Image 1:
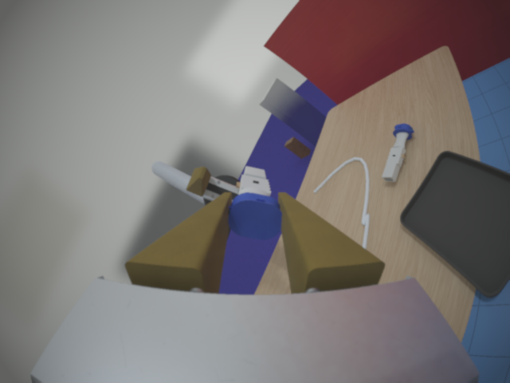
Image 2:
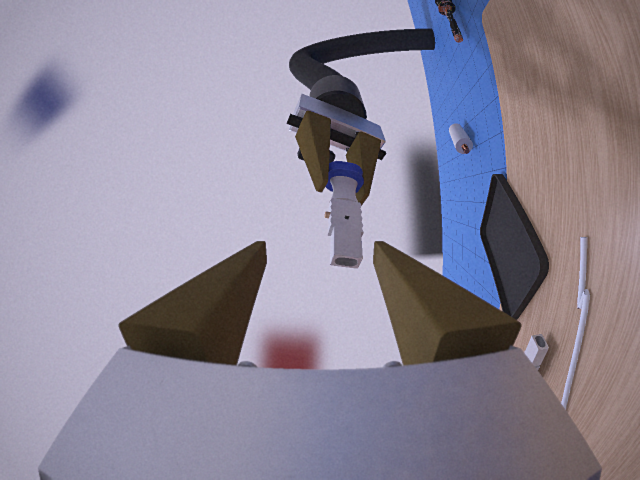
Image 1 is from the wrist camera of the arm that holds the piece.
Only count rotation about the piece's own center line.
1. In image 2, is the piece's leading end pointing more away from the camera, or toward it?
toward
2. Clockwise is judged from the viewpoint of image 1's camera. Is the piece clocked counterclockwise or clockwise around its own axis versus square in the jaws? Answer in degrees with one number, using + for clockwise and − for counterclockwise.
+12.9
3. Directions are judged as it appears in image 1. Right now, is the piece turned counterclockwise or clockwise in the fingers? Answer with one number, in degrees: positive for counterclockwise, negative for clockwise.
-12.9
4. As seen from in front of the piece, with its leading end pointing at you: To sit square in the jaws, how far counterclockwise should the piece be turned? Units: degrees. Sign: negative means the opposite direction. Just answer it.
-12.9
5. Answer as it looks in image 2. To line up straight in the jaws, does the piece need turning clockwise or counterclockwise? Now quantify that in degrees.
clockwise, 12.9°
